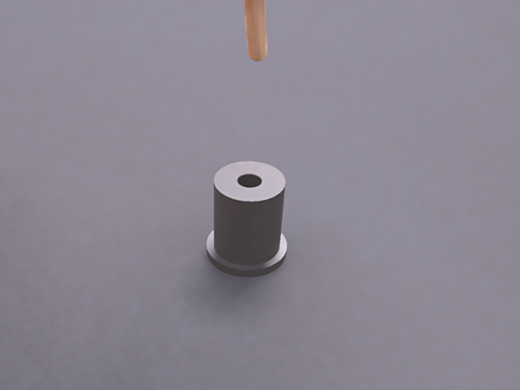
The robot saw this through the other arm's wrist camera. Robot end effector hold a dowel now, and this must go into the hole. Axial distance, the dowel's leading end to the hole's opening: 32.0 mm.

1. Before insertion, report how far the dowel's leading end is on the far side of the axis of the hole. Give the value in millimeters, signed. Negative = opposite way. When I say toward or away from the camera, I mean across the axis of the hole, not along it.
2
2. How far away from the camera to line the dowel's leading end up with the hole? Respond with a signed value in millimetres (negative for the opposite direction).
-2
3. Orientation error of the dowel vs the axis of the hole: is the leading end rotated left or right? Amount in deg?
5° right
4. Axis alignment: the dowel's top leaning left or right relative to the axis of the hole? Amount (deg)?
5° left
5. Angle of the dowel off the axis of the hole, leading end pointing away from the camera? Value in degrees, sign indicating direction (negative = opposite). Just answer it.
16
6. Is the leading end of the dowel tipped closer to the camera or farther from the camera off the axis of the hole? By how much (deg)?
16° farther
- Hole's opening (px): [249, 180]
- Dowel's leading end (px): [258, 58]
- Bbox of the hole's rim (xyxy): [237, 173, 261, 187]
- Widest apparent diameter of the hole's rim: 24 px
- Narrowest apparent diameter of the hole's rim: 14 px
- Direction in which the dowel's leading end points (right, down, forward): [0.10, 0.50, 0.86]
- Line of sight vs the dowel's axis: 50°
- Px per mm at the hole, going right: 3.8
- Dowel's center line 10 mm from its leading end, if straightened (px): [260, 15]
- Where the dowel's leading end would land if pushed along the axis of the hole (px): [252, 175]
